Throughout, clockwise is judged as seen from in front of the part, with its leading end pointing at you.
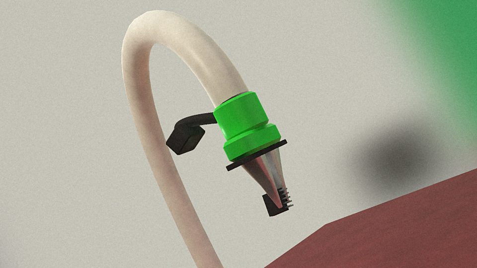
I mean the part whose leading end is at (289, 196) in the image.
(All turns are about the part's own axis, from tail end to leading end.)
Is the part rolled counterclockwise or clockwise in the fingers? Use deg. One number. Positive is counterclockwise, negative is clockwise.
-14
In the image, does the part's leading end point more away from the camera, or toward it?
toward
